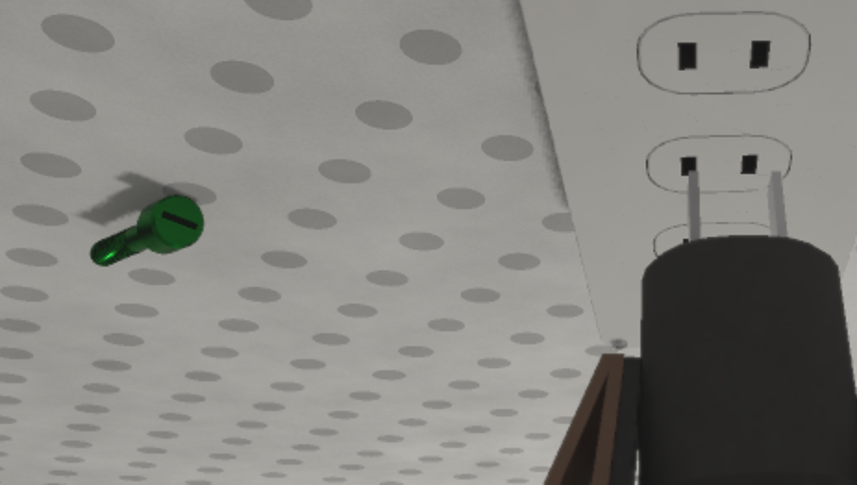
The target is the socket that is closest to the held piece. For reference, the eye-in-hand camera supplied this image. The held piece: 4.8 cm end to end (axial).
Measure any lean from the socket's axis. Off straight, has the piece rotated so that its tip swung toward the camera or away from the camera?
Away from the camera
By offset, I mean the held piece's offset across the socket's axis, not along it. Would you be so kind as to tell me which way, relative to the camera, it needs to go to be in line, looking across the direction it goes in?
Away from the camera
